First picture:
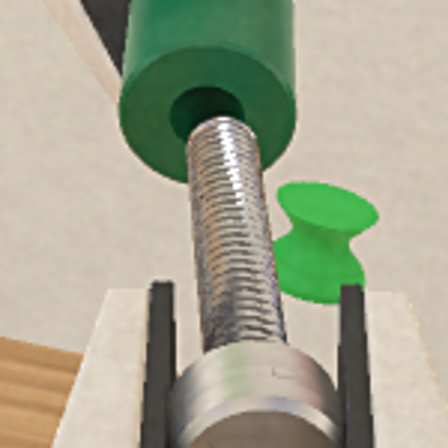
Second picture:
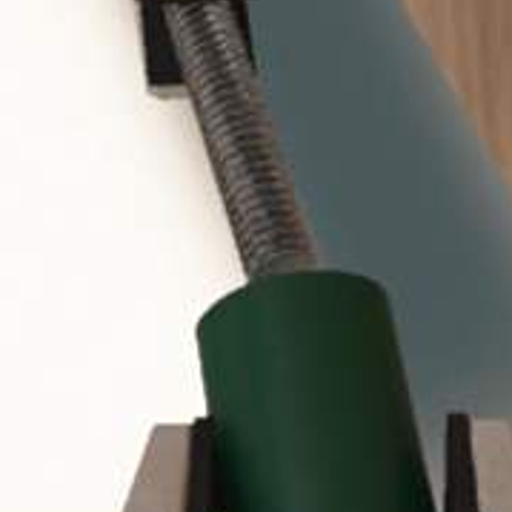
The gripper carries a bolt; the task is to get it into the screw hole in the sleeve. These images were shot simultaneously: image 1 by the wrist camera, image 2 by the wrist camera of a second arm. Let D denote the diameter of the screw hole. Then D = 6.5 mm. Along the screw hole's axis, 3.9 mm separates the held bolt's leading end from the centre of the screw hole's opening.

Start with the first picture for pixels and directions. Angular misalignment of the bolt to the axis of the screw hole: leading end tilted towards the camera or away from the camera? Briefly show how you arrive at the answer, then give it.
If it were straight, the bolt would be seen about 37° from end-on
It's seen about 31° from end-on
Its rear end leans 37 - 31 = 6° towards the camera, so its leading end points away from the camera
=> away
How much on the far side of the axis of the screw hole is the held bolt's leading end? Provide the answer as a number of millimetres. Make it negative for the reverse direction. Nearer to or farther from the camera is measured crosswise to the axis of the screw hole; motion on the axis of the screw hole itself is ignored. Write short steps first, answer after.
The first picture: leading end at (221, 146), screw hole at (207, 117)
The second picture: leading end at (282, 275), screw hole at (291, 313)
Let g be the gap along the axis, d the offset away from the first picture's camera, and s the offset to the right in the first picture
s ≈ 1.3 mm
In the first picture it looks 2.3 mm out along the axis: 0.59 g + 0.81 d - 0.01 s = 2.3
In the second picture it looks 3.0 mm out along the axis: 0.91 g - 0.03 d - 0.4 s = 3.0
Solving: g = 3.9 mm, d = 0.0 mm
=> 0.0
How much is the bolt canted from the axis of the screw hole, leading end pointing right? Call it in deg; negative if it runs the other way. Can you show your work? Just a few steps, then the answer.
Leading end at (221, 146)
30 mm back along its center line: (249, 385)
If it were straight, that would be at (213, 423)
The difference has a component of 34.4 px right
At about 15.01 px/mm, that's 34.4 / 15.01 = 2.3 mm
Its rear end leans asin(2.3 / 30) = 4° that way, so its leading end points left
=> -4
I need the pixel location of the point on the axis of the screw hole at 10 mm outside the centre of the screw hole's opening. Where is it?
(203, 193)
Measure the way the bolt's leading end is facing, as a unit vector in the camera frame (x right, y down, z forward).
[-0.03, -0.34, 0.94]
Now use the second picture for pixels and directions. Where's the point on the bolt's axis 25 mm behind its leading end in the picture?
(205, 33)
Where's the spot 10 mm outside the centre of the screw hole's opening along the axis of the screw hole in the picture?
(270, 198)
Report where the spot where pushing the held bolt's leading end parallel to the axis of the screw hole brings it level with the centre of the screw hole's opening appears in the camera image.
(291, 320)
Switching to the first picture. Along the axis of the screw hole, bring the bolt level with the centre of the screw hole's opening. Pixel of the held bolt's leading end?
(222, 118)
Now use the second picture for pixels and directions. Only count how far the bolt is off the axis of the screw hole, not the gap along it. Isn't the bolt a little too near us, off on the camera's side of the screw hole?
No
